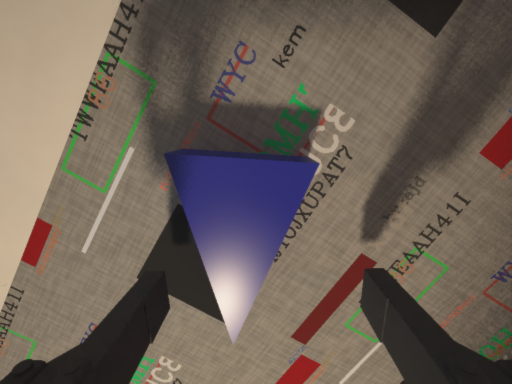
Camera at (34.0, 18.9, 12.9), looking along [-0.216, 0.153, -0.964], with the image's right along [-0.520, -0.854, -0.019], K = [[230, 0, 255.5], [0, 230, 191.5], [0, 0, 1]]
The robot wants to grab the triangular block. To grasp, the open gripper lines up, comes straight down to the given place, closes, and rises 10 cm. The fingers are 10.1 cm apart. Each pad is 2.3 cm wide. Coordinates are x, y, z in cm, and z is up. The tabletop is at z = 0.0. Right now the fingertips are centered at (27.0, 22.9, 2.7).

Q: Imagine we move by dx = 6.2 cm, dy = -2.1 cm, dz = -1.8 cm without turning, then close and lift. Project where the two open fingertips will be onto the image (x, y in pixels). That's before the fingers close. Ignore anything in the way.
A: (142, 164) and (334, 159)

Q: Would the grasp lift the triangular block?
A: Yes

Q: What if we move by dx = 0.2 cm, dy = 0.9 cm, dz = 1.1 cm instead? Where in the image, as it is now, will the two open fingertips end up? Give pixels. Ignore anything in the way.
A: (141, 309) and (352, 307)
